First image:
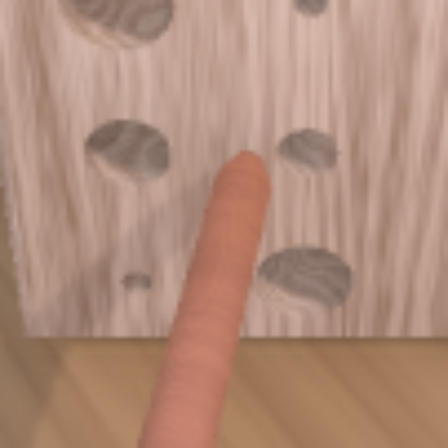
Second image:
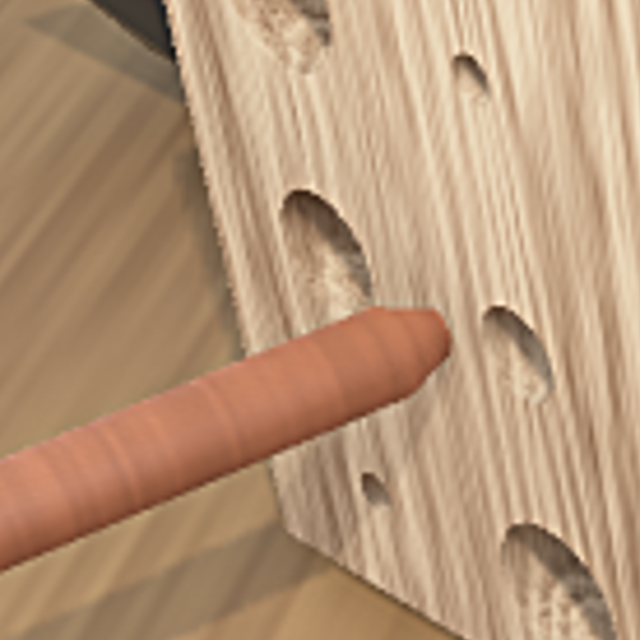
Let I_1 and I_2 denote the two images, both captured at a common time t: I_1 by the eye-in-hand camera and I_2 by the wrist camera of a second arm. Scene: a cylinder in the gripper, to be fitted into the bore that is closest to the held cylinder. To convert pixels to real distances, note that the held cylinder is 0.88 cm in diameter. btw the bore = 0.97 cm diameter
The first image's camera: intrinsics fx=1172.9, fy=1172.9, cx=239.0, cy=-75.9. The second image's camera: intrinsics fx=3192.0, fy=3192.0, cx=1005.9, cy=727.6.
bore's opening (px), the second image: (517, 355)
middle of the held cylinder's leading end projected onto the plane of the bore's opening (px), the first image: (248, 154)
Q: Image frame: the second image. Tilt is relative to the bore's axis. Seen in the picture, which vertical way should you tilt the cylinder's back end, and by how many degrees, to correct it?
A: Down, 6°
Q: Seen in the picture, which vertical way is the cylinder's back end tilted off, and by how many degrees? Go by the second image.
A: Up, 6°
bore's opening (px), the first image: (306, 153)
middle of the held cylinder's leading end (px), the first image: (248, 162)
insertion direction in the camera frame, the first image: [0.01, -0.50, 0.87]
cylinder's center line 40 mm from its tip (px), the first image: (193, 377)
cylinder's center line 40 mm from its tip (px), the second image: (35, 501)
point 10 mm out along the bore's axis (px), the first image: (309, 199)
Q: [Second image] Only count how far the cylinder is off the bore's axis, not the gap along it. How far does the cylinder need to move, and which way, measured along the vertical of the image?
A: 5.2 mm toward the bottom
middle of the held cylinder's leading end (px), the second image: (439, 331)
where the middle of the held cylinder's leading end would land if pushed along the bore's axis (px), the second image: (454, 323)
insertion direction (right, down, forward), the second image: [0.68, -0.49, 0.55]
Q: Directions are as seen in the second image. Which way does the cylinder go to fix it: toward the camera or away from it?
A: Toward the camera, 7.3 mm.
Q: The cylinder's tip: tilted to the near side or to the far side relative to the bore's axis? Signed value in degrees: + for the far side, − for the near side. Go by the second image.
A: -8
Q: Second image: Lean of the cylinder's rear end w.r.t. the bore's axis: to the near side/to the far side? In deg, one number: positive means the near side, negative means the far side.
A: -8
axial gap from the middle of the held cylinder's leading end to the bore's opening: 1.7 mm
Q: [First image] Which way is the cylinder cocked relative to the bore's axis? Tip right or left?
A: right
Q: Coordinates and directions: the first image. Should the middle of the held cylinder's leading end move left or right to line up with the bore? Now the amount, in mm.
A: right, 9.0 mm
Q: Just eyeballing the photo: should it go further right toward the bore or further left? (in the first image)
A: It should go further right.
